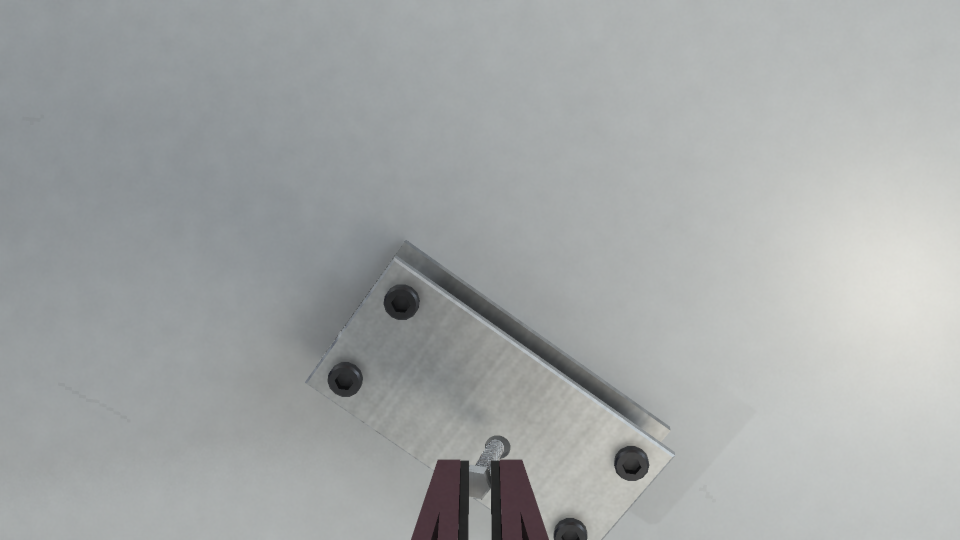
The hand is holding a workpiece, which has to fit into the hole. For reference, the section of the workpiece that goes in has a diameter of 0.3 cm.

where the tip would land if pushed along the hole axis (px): (498,430)
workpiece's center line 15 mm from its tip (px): (478,478)
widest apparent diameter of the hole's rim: 26 px
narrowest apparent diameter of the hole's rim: 23 px
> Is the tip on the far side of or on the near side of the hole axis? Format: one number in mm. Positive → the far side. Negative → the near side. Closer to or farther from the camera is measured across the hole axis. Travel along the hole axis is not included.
-3.3
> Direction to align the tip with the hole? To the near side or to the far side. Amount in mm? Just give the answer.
far side, 3.3 mm
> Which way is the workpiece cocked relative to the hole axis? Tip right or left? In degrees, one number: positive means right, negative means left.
7
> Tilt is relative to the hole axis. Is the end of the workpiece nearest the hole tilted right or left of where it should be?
right
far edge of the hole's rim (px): (495,458)
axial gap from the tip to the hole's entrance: 7.1 mm
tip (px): (495,447)
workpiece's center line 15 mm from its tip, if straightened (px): (488,488)
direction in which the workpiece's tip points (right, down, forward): [0.20, -0.16, 0.97]
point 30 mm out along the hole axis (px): (482,532)
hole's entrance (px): (497,447)
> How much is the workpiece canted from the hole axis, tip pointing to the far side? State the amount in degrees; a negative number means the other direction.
5
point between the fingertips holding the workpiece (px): (480,472)
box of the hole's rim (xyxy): [484, 435, 510, 458]
